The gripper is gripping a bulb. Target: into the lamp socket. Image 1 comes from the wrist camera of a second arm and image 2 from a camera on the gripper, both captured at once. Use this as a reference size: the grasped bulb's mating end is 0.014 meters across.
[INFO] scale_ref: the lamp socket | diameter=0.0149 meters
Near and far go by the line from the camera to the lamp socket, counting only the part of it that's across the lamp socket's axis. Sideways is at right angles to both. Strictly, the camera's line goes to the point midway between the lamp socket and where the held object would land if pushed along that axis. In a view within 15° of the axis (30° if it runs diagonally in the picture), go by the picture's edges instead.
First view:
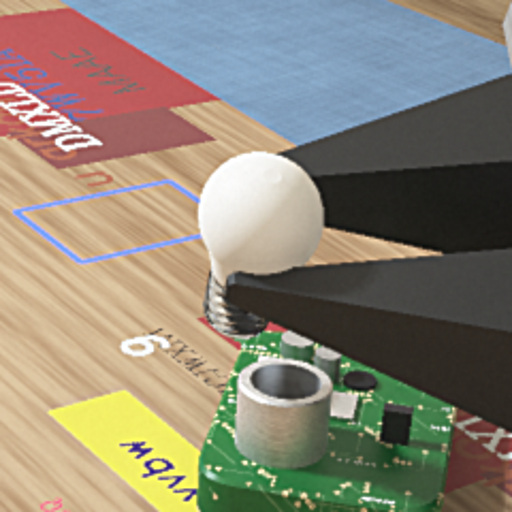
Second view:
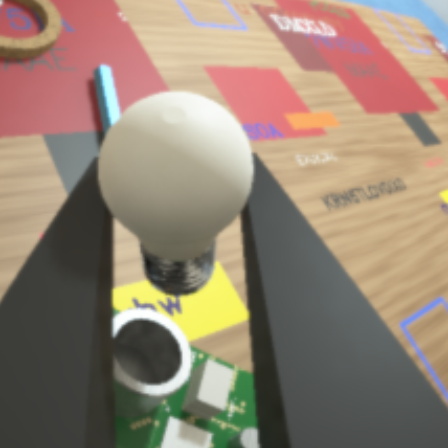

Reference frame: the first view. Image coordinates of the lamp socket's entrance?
(285, 381)

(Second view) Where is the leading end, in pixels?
(178, 266)

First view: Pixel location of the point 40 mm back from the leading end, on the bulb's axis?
(272, 176)

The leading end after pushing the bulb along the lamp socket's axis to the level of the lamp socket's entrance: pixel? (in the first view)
(232, 381)

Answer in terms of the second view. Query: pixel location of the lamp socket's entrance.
(148, 350)

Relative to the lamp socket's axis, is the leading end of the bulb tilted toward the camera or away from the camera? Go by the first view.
away

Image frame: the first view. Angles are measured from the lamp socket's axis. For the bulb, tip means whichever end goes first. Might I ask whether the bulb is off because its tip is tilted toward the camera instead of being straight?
No

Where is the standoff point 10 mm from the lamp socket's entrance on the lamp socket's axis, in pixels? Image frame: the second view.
(168, 330)

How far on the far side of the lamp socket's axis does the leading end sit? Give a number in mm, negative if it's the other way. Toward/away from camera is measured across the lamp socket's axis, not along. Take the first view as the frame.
-2.1

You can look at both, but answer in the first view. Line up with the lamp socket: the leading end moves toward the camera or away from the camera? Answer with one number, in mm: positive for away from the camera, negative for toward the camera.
+2.1

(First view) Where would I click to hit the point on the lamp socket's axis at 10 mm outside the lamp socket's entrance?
(289, 337)

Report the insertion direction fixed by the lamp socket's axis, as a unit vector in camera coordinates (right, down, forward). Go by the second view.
[-0.48, 0.64, 0.60]

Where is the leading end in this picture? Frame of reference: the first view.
(236, 312)

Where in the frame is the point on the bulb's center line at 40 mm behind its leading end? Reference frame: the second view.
(174, 115)

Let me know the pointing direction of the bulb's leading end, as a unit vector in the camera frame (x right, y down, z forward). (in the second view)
[-0.05, 0.66, 0.75]

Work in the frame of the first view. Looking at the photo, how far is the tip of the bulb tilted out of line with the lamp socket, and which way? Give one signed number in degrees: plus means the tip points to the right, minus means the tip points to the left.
-8°

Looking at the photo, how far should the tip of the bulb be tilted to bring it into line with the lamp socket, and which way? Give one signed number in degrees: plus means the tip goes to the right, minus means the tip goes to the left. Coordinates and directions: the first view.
8°

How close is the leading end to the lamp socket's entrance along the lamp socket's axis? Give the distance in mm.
15.6 mm

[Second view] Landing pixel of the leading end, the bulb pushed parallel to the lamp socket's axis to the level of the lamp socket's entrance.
(147, 303)
